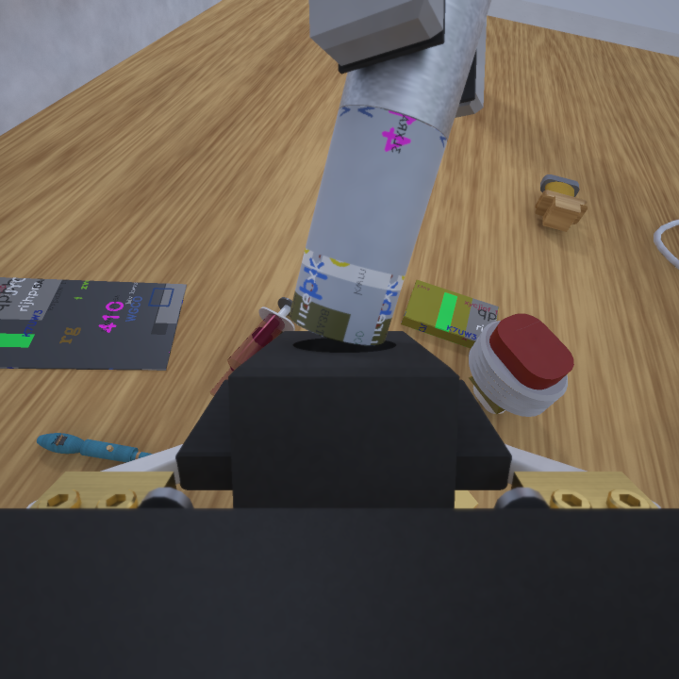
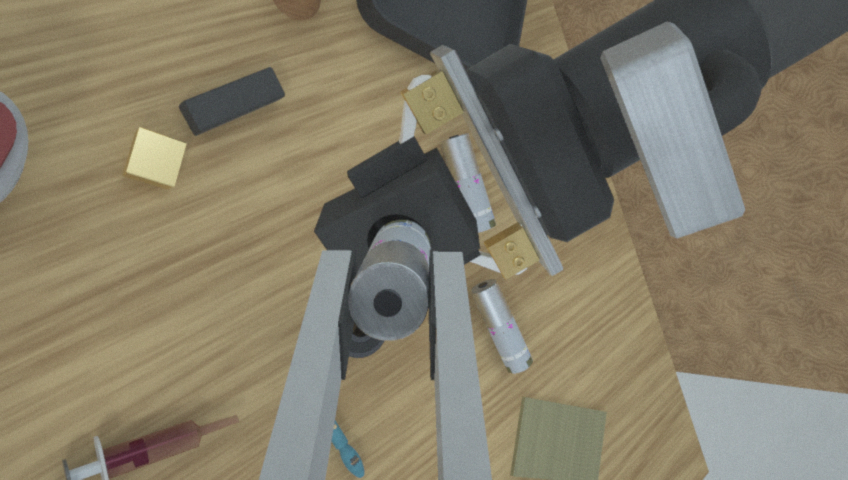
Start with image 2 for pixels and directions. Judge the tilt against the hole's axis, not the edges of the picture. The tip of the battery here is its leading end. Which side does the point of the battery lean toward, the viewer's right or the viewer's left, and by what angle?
The viewer's right, 2°
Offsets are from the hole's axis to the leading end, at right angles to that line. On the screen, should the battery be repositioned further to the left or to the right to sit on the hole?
It should be repositioned further to the left.
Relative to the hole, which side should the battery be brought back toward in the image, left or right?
Left
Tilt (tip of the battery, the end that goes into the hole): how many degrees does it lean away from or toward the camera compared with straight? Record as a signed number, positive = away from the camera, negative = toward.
17°
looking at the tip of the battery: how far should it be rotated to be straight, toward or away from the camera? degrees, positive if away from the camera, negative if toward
-17°
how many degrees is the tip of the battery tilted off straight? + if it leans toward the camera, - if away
-17°
